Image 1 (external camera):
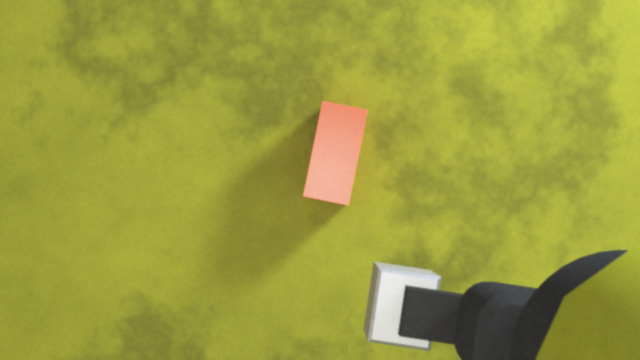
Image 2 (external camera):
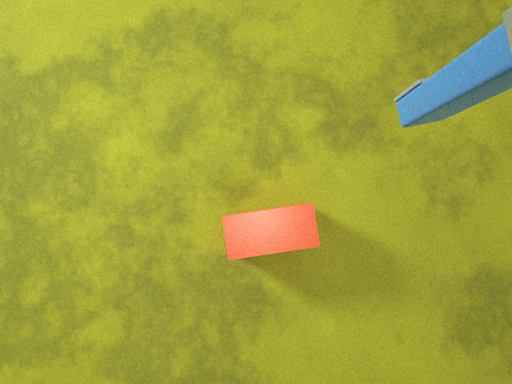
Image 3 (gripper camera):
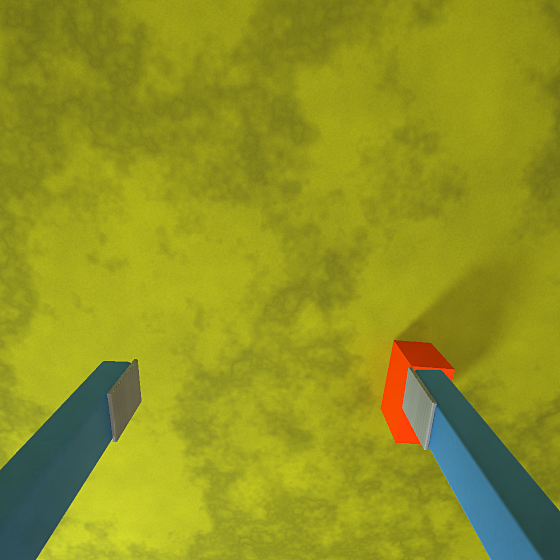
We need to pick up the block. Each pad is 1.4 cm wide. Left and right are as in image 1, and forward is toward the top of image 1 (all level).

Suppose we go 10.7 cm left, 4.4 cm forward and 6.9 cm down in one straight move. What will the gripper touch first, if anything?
The block
